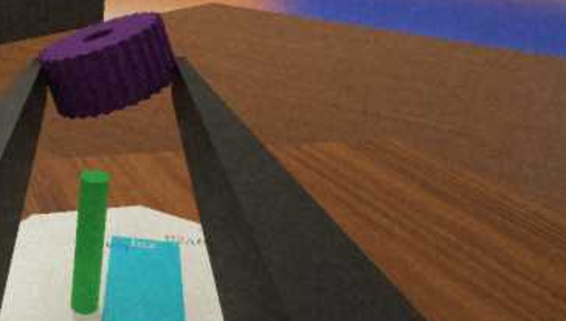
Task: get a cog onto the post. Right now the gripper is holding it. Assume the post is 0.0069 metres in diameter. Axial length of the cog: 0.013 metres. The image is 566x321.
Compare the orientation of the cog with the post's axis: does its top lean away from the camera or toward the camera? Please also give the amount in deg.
toward, 2 degrees
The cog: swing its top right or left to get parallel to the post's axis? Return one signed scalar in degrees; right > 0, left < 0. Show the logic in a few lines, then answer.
Lower end at x=117, y=89
10 mm back along its center line: x=103, y=48
If it were straight, that would be at x=121, y=46
The difference has a component of 18.3 px left
At about 4.58 px/mm, that's 18.3 / 4.58 = 4.0 mm
Its top leans asin(4.0 / 10) = 24° that way, so its lower end points right
Answer: 24
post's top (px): x=95, y=176
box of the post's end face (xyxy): [80, 170, 109, 182]
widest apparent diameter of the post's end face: 29 px
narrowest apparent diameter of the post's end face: 13 px
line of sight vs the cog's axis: 73 degrees
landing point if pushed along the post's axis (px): x=109, y=180
